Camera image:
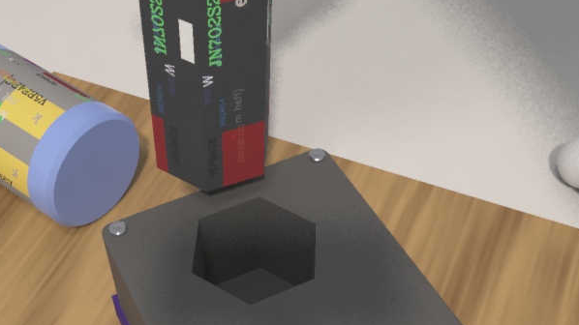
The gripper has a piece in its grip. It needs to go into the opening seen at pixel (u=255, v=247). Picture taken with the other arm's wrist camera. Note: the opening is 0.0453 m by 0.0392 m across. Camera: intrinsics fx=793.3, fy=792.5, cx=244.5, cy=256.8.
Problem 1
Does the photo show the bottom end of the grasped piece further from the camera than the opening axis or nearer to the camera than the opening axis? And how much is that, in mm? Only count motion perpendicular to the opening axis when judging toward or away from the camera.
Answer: 34 mm further
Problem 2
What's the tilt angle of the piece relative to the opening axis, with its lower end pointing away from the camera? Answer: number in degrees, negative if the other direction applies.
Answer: -5
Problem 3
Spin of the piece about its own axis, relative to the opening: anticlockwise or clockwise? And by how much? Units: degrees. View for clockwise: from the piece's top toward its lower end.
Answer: 1 deg clockwise
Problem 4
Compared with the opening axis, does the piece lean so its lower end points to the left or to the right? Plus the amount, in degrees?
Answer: 1 deg left
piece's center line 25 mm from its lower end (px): (211, 92)
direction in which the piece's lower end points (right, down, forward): [0.00, 0.68, 0.74]
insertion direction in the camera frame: [0.02, 0.61, 0.79]
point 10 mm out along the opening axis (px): (254, 228)
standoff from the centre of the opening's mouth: 11 mm
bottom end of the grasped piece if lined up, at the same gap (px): (254, 227)
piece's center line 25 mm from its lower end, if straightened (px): (210, 96)
